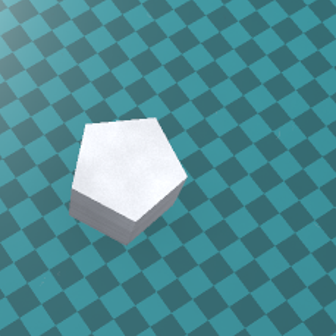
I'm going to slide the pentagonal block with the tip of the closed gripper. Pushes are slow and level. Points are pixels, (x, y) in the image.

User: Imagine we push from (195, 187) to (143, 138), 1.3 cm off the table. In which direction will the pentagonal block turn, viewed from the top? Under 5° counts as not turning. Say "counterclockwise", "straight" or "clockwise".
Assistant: counterclockwise
